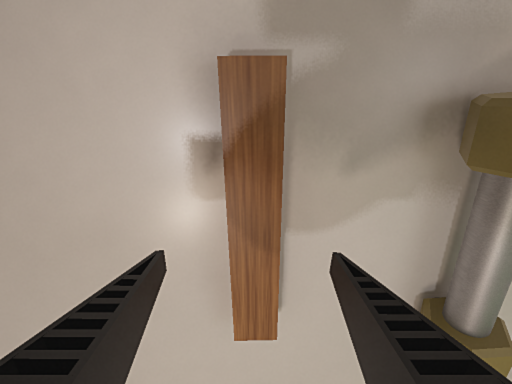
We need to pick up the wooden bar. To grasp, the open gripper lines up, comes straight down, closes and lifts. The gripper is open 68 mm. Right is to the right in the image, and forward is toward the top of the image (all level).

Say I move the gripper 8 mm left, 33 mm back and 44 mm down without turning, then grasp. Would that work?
Yes.

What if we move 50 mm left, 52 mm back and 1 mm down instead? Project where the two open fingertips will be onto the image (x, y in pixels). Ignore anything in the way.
[77, 346] and [217, 346]

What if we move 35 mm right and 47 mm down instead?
[250, 207] and [367, 209]

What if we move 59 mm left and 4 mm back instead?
[23, 270] and [189, 272]

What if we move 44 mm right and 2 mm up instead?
[272, 262] and [437, 264]

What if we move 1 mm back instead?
[165, 261] and [330, 263]

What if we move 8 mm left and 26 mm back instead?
[155, 307] and [307, 308]

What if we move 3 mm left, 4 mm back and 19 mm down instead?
[173, 242] and [313, 244]
